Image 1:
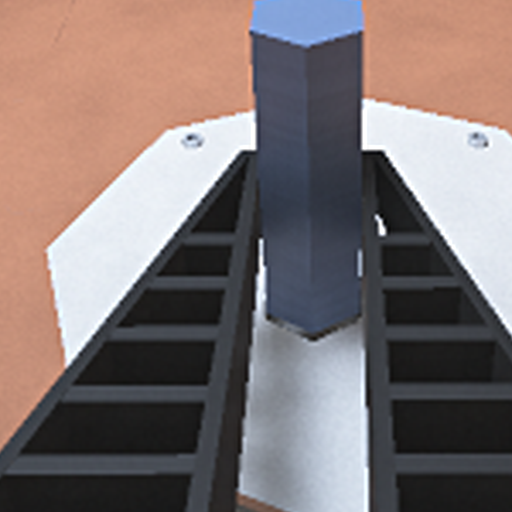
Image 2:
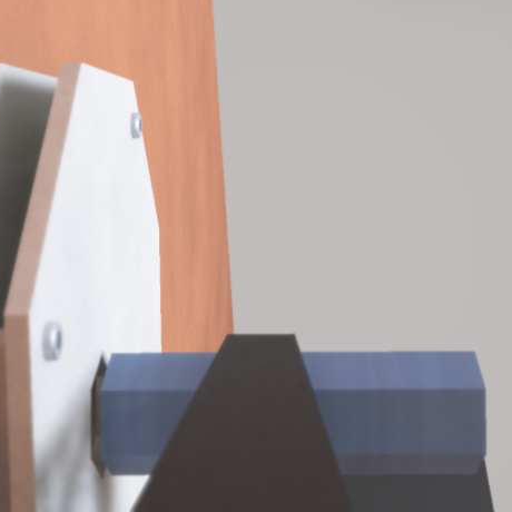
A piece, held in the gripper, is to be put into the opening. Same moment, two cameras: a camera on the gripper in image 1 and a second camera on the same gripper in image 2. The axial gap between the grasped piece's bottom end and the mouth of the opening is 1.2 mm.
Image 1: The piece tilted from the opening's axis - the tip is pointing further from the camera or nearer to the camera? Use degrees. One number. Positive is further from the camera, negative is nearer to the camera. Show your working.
If it were straight, the piece would be seen about 45° from end-on
It's seen about 45° from end-on
Its tail end leans 45 - 45 = 0°
Answer: 0

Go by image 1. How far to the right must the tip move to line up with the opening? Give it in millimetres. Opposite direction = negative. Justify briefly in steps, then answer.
Tip at (314, 292), opening at (314, 297)
Gap along the axis ≈ 1.2 mm
Pushed straight in, it lands at (314, 297)
Its miss has a component of 0.4 px to the left
Scale that way ≈ 5.82 px/mm
Offset = 0.4 / 5.82 = 0.1 mm
Answer: 0.1

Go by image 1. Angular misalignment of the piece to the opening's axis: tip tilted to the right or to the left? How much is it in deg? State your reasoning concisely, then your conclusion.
Tip at (314, 292)
50 mm back along its center line: (308, 36)
If it were straight, that would be at (308, 37)
The difference has a component of 0.4 px to the left
At about 6.97 px/mm, that's 0.4 / 6.97 = 0.1 mm
Its tail end leans asin(0.1 / 50) = 0° that way
Answer: 0 degrees

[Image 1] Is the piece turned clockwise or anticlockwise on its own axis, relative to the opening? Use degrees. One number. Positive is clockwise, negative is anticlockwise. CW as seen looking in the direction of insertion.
0

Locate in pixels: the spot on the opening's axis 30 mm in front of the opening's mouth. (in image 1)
(311, 156)

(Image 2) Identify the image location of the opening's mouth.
(102, 414)

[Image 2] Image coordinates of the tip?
(111, 414)

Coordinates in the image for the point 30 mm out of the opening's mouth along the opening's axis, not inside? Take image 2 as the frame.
(306, 413)

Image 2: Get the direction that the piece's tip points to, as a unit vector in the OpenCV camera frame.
[-1.00, 0.00, 0.00]

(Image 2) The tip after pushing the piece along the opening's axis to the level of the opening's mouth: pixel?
(102, 414)
